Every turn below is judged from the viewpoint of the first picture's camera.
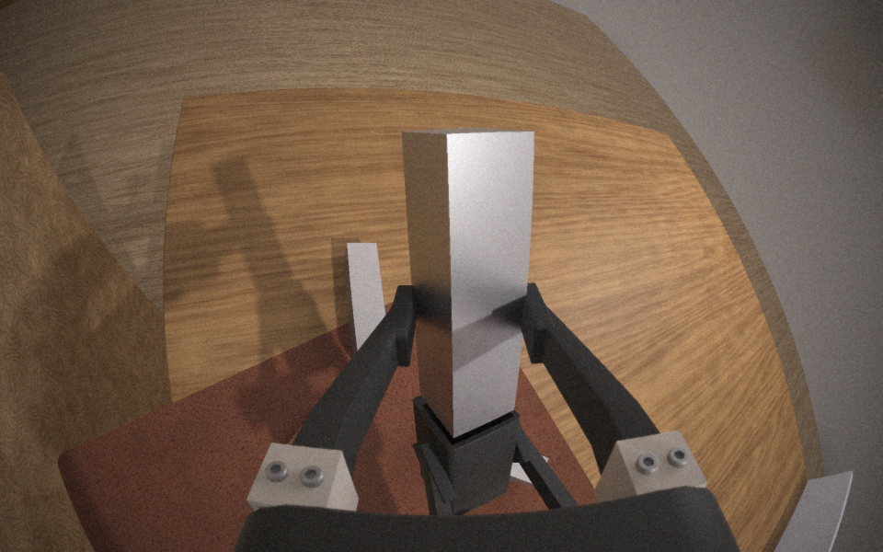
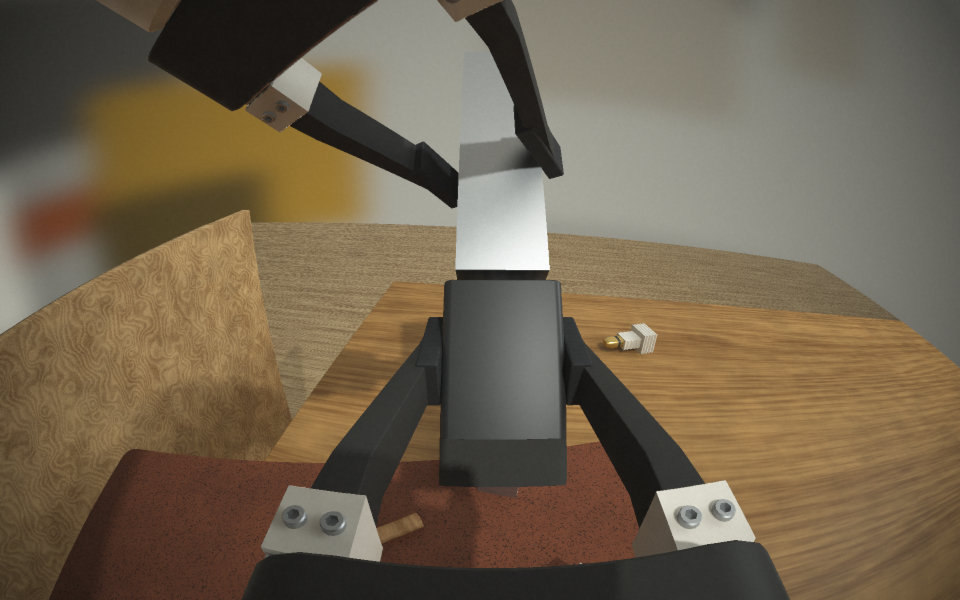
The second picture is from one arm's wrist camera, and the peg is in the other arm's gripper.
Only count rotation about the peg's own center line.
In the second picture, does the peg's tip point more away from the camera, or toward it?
toward

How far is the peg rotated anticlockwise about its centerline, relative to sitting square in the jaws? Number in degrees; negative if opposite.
30
